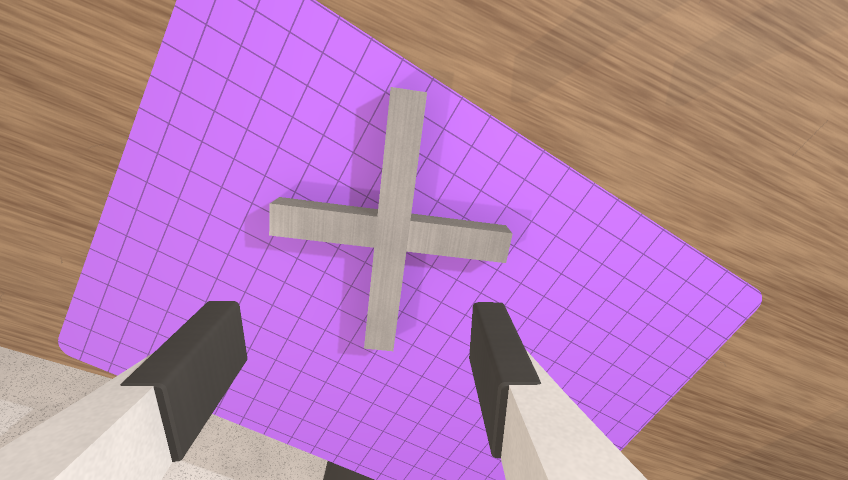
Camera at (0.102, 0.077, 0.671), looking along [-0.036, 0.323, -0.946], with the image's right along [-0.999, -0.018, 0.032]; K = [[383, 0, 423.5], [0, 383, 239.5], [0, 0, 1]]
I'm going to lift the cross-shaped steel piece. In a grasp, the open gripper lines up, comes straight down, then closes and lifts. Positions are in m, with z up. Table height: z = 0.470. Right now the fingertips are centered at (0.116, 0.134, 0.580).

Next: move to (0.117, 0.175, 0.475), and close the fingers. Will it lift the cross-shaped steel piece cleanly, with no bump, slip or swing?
Yes

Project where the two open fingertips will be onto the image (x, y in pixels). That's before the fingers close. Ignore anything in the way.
(328, 290) and (437, 291)

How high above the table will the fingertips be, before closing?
0.005 m

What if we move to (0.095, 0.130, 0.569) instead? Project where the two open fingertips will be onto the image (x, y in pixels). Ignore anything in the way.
(329, 297) and (534, 298)

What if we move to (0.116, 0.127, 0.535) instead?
(291, 248) and (454, 249)
